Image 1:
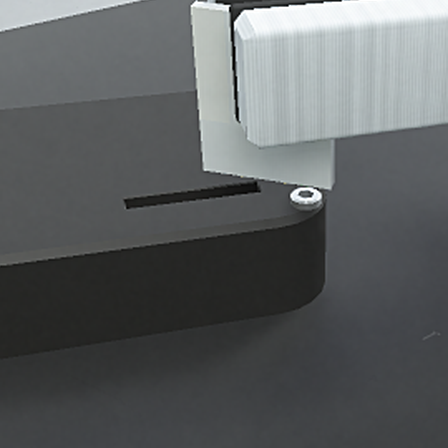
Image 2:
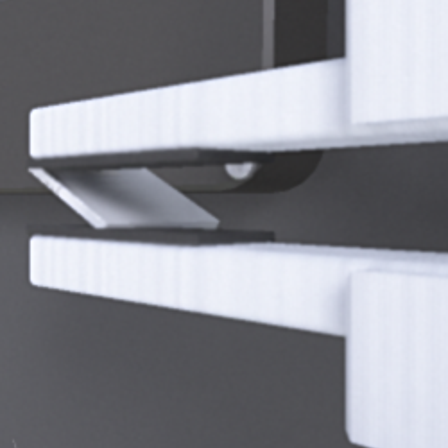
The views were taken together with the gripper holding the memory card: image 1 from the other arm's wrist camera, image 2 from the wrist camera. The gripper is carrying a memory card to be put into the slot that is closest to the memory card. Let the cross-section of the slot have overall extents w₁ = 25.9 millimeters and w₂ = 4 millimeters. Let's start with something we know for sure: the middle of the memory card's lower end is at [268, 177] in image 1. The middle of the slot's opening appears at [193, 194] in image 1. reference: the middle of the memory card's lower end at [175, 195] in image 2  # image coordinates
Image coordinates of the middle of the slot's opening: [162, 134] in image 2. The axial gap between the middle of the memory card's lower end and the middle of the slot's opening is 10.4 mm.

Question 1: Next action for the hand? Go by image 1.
Roll the memory card 31° counterclockwise, as seen from its tail end. Shift the memory card 14.0 mm left and 12.6 mm away from the camera. Then slide it straight in.

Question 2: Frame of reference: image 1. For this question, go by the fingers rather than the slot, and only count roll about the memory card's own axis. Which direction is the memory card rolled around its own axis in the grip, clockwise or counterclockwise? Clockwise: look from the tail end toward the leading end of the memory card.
clockwise

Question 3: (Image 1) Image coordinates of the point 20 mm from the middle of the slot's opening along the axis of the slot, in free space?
[186, 101]

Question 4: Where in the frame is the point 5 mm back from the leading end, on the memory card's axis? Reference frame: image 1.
[267, 154]

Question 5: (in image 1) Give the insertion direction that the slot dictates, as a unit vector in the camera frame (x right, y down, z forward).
[-0.05, 0.84, 0.54]

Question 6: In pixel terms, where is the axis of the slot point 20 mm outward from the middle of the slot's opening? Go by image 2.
[103, 128]

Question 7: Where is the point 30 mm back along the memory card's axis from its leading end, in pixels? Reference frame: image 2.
[71, 194]

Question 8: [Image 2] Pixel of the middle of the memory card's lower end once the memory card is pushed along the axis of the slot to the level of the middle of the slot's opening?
[205, 196]

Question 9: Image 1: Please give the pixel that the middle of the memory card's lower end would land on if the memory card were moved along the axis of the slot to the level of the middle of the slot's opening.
[269, 226]
